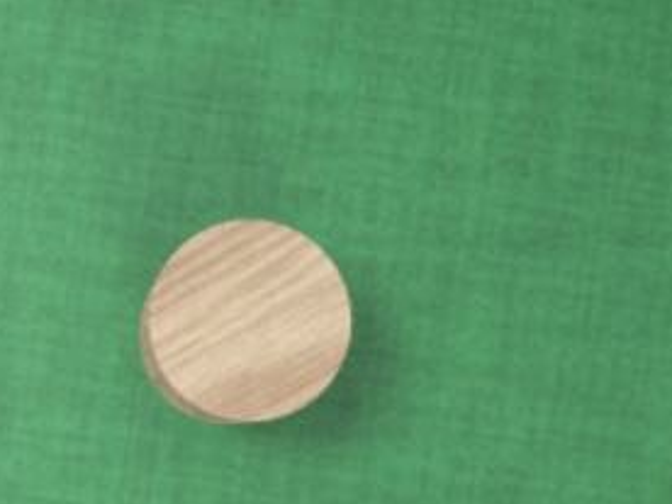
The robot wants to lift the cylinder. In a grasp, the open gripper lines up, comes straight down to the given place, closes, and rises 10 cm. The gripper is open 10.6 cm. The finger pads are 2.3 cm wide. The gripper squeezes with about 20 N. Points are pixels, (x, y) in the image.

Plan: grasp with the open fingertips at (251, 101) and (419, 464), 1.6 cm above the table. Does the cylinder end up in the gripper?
No
